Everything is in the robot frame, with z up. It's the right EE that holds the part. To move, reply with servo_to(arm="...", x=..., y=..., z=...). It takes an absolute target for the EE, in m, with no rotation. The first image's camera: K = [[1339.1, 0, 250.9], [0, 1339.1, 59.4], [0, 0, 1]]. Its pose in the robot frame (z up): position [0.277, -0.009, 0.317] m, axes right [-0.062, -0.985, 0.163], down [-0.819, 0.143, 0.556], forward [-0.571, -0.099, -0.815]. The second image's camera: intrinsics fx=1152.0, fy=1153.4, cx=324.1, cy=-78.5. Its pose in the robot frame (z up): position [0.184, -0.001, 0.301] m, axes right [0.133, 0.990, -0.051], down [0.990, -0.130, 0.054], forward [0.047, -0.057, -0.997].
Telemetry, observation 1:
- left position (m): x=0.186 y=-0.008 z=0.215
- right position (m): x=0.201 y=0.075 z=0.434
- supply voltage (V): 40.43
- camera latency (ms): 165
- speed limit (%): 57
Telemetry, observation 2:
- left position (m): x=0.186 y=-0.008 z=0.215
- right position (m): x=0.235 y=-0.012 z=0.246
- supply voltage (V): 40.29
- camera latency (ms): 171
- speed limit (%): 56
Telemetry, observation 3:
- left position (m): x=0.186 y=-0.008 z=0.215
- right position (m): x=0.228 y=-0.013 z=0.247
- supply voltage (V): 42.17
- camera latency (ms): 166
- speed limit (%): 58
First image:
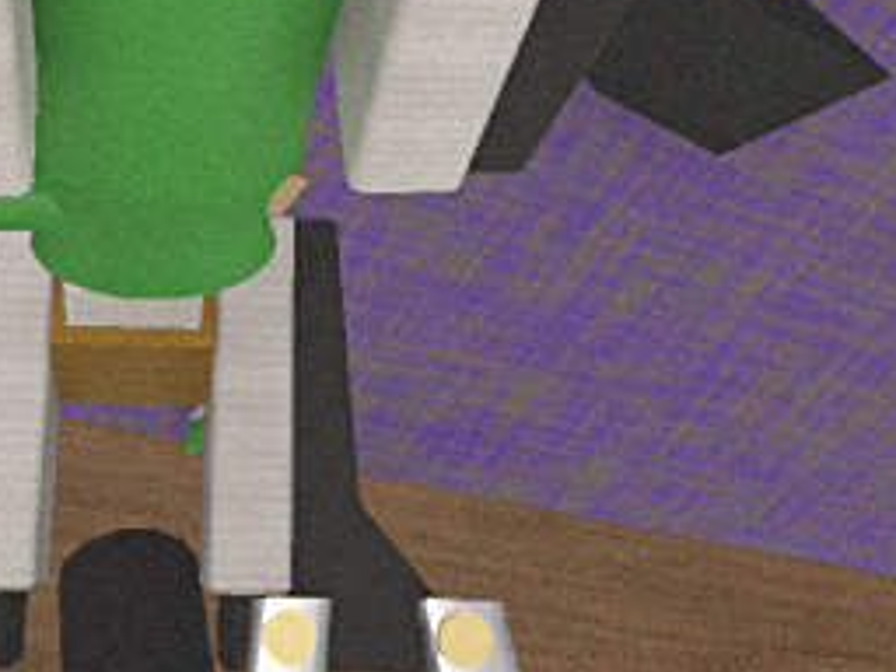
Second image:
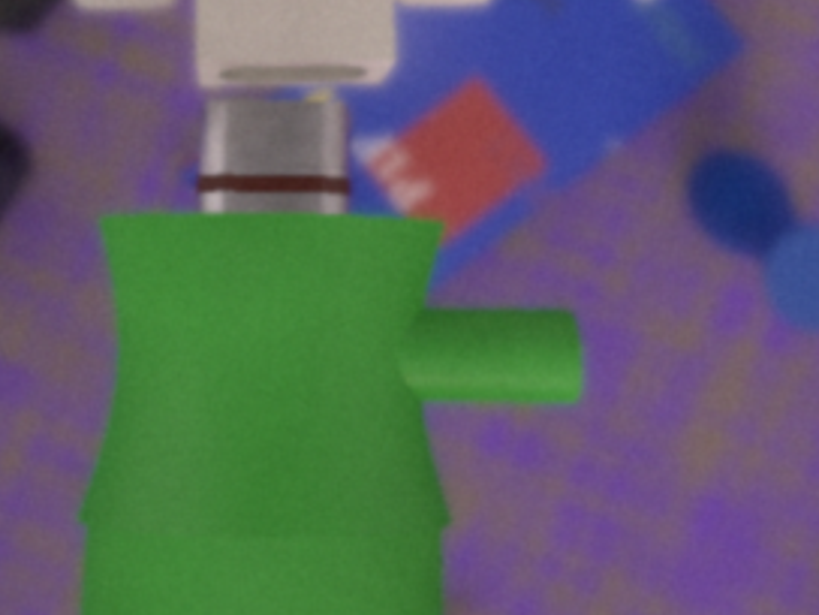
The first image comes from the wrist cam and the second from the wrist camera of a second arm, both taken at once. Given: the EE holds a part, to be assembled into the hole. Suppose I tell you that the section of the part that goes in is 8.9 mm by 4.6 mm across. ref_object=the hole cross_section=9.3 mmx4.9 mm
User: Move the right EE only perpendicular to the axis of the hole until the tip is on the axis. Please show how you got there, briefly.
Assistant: Now at x=0.228 y=-0.013 z=0.247
Move by x=0.001 y=0.001 z=-0.003
x: 0.228 + 0.001 = 0.229
y: -0.013 + 0.001 = -0.012
z: 0.247 - 0.003 = 0.244
Answer: servo_to(arm="right", x=0.229, y=-0.012, z=0.244)
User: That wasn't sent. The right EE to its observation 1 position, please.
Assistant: servo_to(arm="right", x=0.201, y=0.075, z=0.434)
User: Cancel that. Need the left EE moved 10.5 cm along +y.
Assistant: servo_to(arm="left", x=0.186, y=0.097, z=0.215)
